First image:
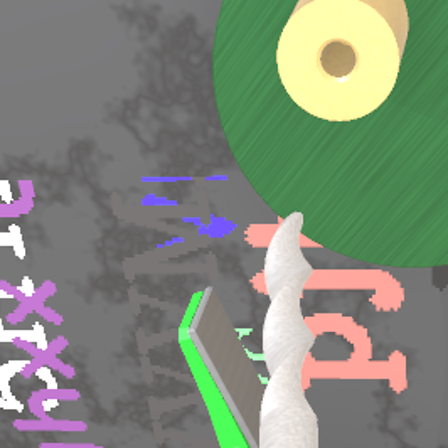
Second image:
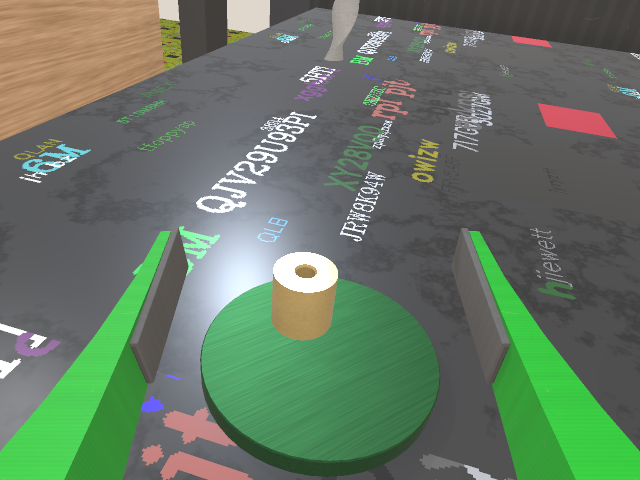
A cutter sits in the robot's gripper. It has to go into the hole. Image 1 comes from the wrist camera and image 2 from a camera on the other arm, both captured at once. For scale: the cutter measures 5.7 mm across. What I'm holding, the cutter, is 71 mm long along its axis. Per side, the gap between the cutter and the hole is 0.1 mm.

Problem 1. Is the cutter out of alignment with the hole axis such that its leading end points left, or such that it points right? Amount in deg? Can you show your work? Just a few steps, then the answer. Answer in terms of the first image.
Leading end at (288, 230)
30 mm back along its center line: (288, 373)
If it were straight, that would be at (243, 357)
The difference has a component of 48.7 px right
At about 9.73 px/mm, that's 48.7 / 9.73 = 5.0 mm
Its tail end leans asin(5.0 / 30) = 10° that way, so its leading end points left
Final answer: 10° left
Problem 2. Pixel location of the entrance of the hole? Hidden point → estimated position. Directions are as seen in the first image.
(337, 60)
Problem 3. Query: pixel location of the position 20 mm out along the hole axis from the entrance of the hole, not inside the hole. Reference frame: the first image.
(321, 103)
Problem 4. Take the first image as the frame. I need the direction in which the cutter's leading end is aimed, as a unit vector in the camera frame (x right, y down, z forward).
[0.00, -0.66, 0.75]
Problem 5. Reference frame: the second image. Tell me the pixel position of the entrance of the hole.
(305, 271)
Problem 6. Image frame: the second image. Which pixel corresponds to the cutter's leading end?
(333, 58)
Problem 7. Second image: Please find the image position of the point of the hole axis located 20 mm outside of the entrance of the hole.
(311, 216)
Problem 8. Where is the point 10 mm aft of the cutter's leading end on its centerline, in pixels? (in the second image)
(344, 13)
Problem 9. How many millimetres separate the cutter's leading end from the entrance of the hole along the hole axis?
63.7 mm
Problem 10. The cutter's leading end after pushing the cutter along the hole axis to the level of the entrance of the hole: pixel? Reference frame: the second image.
(311, 273)
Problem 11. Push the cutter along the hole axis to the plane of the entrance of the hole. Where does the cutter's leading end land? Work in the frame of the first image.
(349, 62)
